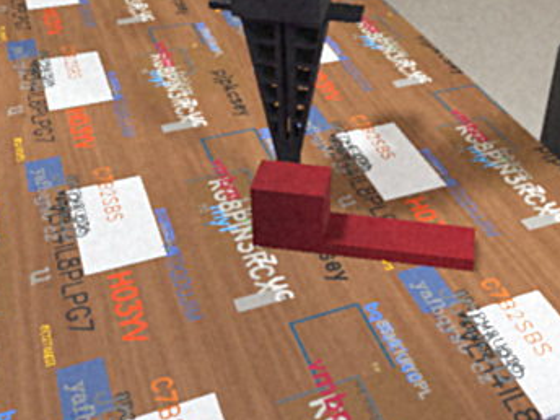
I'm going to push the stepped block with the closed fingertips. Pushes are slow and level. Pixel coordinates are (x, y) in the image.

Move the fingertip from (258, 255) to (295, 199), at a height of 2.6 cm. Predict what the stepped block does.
It slides, and turns clockwise by about 20° (seen from above).
